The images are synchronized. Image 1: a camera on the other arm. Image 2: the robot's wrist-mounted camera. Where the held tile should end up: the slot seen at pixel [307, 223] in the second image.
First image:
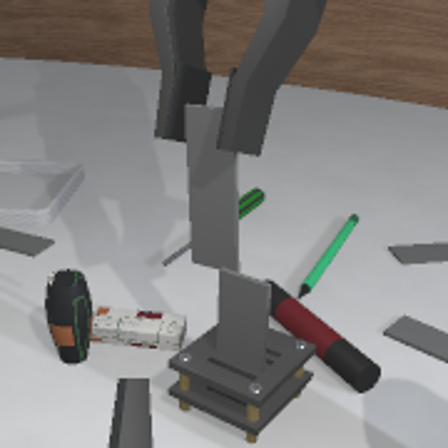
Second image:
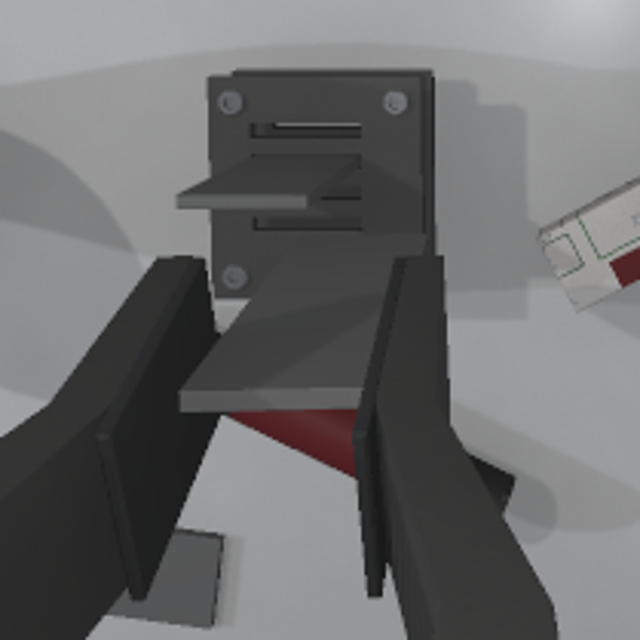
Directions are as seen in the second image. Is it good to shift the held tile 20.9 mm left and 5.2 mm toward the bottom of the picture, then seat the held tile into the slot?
Not yet. Tilt the held tile's rear end 4° left, pivoting on its tip. Then make that move, and slide it straight in.
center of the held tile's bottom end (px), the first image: (215, 267)
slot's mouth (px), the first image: (257, 346)
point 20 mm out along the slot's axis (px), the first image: (259, 309)
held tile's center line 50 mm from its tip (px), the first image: (211, 157)
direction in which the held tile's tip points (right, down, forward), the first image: [0.04, 0.92, 0.39]
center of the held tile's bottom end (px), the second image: (364, 241)
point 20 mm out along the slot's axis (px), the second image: (280, 246)
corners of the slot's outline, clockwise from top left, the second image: (252, 216), (361, 216), (362, 231), (252, 231)
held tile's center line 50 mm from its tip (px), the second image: (314, 336)
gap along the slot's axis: 36.5 mm
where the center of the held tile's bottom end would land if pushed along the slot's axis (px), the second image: (399, 201)
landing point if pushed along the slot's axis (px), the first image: (213, 336)
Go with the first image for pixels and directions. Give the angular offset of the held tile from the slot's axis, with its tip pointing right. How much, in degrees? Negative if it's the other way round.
3
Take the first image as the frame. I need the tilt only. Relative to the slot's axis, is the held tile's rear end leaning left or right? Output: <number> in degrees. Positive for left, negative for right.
3
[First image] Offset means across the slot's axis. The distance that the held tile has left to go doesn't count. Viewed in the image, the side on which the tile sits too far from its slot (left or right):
Left
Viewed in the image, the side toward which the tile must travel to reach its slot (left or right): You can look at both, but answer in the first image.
Right
